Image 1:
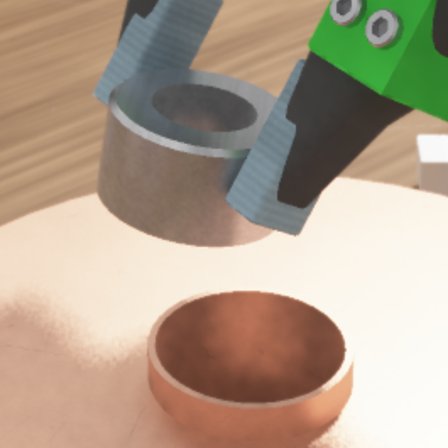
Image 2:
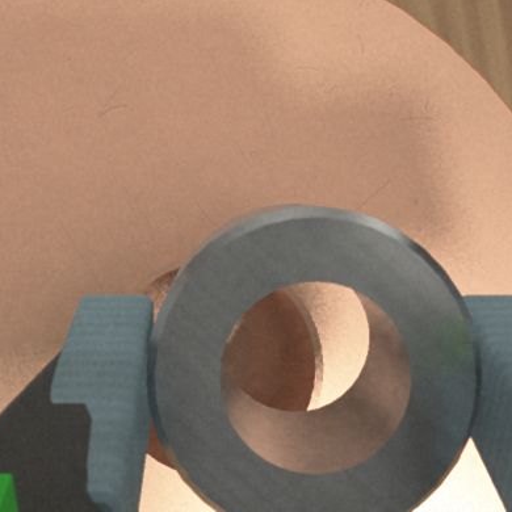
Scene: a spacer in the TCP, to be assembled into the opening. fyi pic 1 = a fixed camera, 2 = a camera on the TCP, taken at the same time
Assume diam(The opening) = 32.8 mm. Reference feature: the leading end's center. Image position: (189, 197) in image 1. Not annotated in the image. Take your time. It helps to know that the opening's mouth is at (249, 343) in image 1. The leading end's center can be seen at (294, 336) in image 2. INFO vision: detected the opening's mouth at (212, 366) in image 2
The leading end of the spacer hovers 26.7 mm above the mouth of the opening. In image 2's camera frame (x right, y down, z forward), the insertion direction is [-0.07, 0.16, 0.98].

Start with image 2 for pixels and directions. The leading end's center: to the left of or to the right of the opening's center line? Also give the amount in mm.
Right, 8.2 mm
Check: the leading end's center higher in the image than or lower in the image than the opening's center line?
Higher
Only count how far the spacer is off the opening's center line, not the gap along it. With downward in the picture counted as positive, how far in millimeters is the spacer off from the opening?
-6.5 mm
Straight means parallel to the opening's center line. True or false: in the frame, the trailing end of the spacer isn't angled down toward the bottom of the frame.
False
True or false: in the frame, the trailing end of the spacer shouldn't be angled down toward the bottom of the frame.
True
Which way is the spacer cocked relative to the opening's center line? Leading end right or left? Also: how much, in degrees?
Right, 4°
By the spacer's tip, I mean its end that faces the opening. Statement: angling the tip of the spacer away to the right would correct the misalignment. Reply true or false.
false
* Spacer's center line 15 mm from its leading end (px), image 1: (202, 117)
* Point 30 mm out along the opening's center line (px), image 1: (249, 189)
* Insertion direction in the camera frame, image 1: [0.04, 0.95, 0.31]
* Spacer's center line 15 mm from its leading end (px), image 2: (312, 371)
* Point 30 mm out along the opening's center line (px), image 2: (228, 398)
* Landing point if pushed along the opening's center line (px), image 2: (263, 324)
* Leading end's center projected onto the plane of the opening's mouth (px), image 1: (191, 333)
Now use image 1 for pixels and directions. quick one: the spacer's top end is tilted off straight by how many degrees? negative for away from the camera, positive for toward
-2°
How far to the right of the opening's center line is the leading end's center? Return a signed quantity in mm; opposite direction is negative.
-10.0
